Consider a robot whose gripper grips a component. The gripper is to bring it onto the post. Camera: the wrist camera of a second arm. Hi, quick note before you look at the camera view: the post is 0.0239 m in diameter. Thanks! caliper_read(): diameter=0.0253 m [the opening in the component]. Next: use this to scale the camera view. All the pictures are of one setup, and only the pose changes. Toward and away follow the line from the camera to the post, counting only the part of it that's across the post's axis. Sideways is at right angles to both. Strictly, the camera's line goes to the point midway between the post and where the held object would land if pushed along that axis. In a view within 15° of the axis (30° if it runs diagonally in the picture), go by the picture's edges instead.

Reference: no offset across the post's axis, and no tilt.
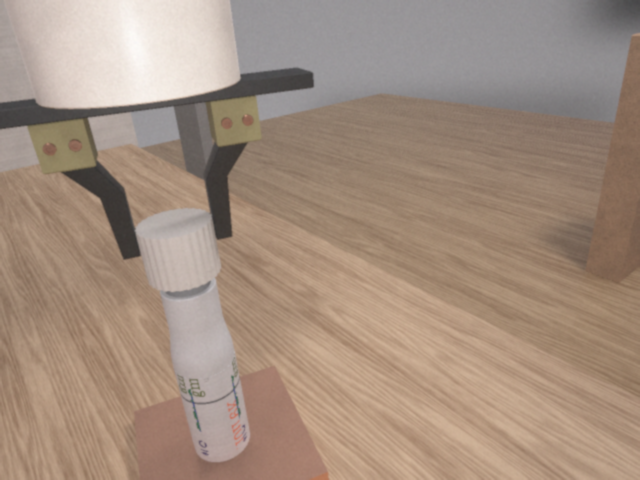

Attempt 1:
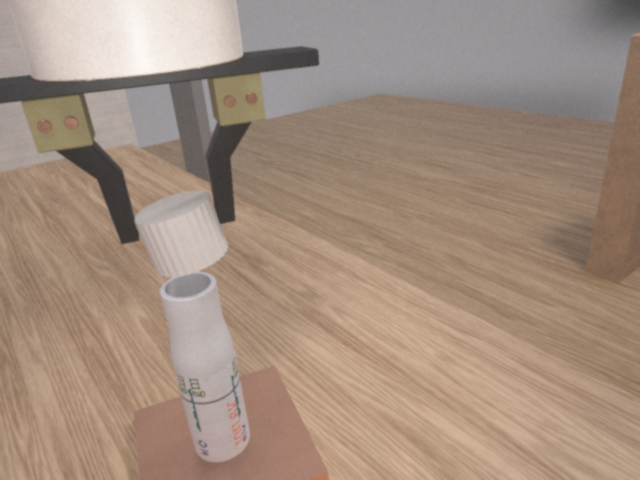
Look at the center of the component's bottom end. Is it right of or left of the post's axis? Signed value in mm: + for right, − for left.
4.3

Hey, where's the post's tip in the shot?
(187, 284)

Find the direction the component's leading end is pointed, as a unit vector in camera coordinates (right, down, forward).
[0.24, 0.87, 0.44]

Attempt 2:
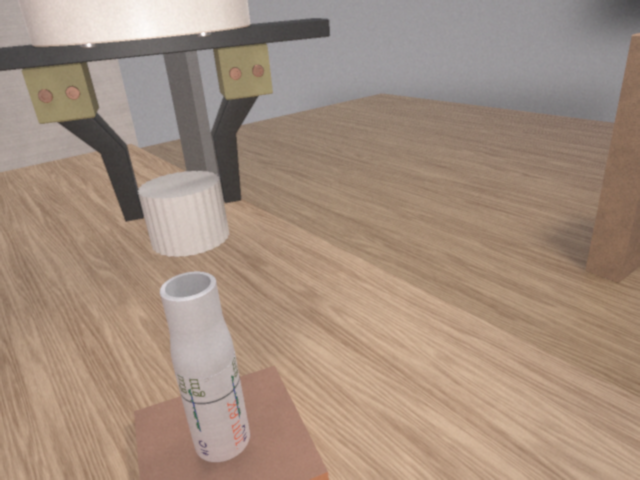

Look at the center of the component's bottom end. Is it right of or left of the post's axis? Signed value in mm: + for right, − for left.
5.2

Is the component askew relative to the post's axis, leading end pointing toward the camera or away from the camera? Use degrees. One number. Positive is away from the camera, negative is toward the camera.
0.0

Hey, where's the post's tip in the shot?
(187, 284)

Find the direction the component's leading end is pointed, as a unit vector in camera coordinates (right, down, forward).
[0.08, 0.89, 0.44]

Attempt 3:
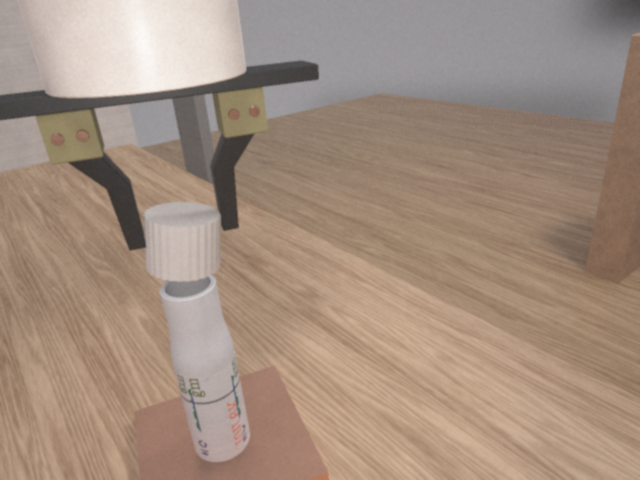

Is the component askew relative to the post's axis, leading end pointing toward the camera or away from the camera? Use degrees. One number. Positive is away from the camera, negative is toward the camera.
-0.5

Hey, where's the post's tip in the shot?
(187, 284)

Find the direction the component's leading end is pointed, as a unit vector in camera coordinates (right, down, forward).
[-0.09, 0.92, 0.38]

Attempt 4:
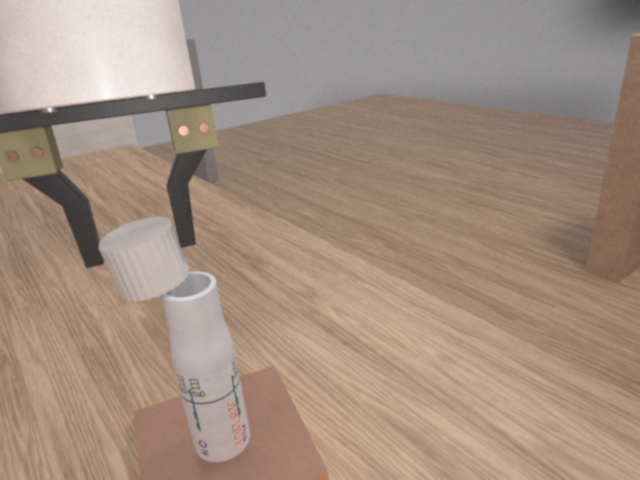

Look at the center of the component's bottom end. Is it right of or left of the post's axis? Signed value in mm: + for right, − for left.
-12.8

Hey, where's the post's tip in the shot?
(187, 284)

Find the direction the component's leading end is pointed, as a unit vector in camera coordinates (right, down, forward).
[0.19, 0.87, 0.45]

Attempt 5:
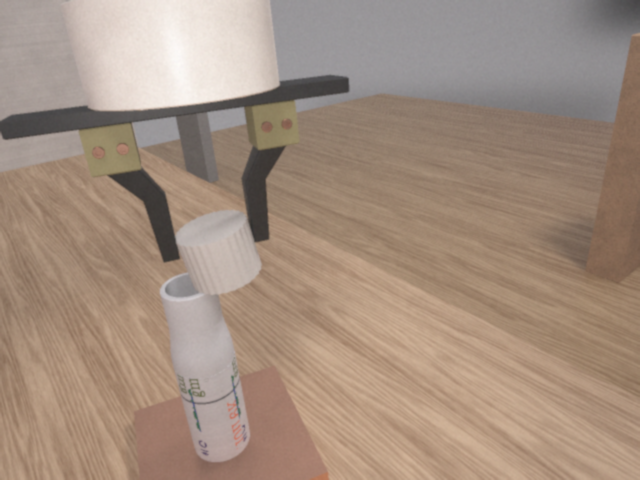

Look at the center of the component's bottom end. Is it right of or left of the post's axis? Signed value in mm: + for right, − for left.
17.4

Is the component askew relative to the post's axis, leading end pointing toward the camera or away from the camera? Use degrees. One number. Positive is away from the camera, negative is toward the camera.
0.4

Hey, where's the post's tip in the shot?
(187, 284)

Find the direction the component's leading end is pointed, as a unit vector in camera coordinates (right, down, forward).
[0.21, 0.85, 0.48]

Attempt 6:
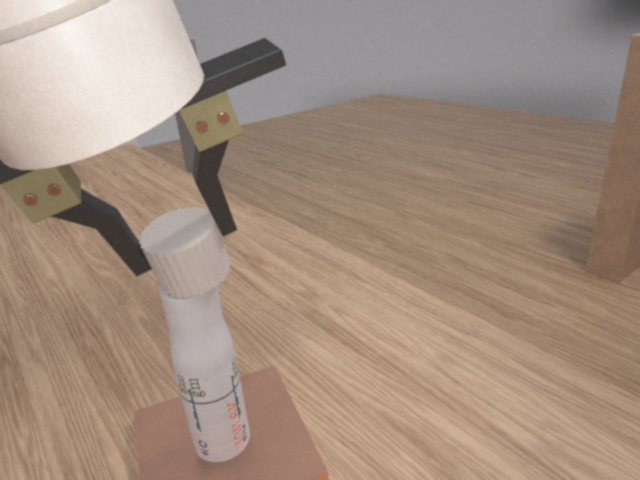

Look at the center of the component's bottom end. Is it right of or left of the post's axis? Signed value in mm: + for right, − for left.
4.3

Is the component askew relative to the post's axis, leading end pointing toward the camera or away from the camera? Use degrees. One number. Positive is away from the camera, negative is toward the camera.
10.3

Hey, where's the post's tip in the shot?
(187, 284)

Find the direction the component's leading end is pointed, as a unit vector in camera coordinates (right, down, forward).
[0.15, 0.77, 0.62]

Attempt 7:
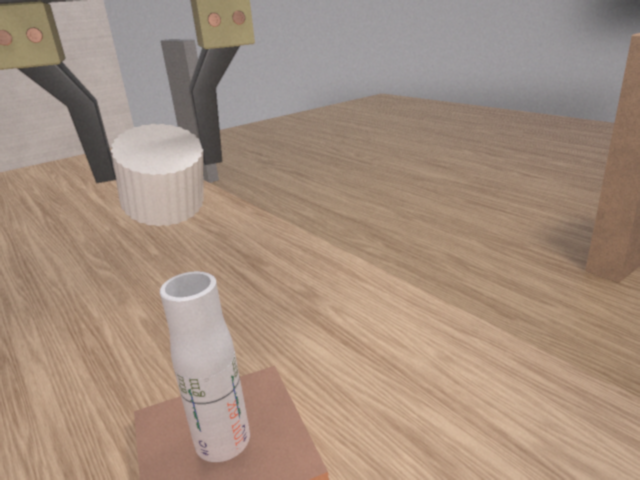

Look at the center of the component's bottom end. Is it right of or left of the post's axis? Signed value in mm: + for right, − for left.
-2.2

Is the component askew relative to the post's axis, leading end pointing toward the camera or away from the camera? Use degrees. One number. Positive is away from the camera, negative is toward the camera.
21.8

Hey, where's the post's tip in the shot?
(187, 284)

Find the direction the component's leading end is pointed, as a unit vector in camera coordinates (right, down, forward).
[-0.16, 0.70, 0.69]
